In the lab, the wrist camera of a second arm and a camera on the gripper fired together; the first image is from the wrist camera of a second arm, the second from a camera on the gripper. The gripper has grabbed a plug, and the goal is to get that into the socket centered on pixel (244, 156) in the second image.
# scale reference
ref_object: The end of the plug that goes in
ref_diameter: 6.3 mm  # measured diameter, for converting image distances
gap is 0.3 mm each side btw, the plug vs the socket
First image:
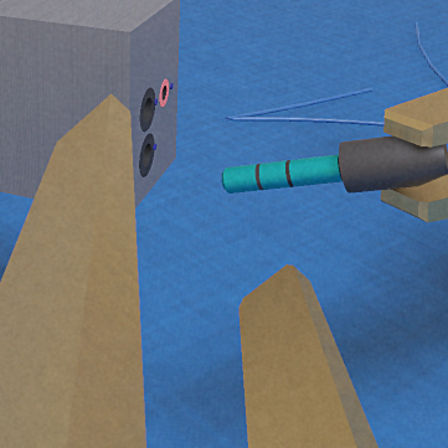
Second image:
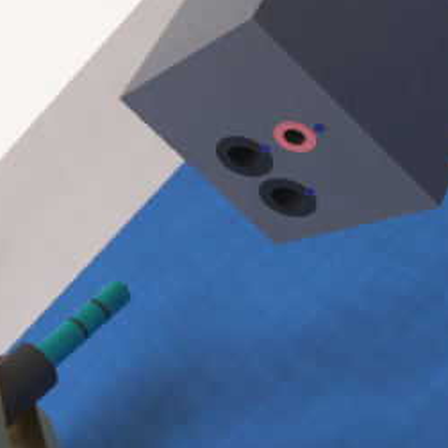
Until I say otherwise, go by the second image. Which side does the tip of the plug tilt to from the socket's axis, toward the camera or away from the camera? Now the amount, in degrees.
Away, 9°
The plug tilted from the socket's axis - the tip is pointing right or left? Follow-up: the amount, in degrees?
Right, 15°
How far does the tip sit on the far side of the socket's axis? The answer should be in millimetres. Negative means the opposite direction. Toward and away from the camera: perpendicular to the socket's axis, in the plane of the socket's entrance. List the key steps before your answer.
The second image: tip at (122, 289), socket at (244, 156)
The first image: tip at (224, 180), socket at (147, 109)
Let g be the gap along the axis, d the offset away from the second image's camera, and s the offset to the right in the second image
s ≈ -9.1 mm
In the second image it looks 39.8 mm out along the axis: 0.78 g + 0.62 d + 0.02 s = 39.8
In the first image it looks 21.4 mm out along the axis: 0.95 g - 0.2 d + 0.24 s = 21.4
Solving: g = 30.4 mm, d = 26.3 mm
Final answer: 26.3
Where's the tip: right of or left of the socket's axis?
Left
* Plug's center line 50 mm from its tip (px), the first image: (434, 157)
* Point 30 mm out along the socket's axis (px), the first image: (250, 125)
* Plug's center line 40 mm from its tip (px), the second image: (6, 391)
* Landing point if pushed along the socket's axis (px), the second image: (176, 197)
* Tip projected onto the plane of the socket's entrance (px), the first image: (110, 160)
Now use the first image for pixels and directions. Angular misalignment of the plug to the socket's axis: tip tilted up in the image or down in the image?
Down
